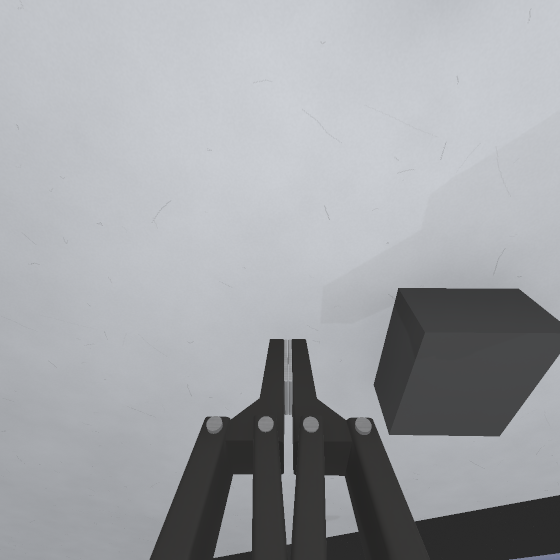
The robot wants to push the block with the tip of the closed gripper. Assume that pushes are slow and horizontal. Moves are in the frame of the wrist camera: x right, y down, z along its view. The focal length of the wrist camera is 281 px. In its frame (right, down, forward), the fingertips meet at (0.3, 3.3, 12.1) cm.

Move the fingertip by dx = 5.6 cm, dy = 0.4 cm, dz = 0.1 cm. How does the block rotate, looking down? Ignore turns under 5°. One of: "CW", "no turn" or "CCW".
no turn

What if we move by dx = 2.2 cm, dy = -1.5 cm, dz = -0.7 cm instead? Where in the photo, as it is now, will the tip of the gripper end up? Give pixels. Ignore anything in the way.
(343, 324)
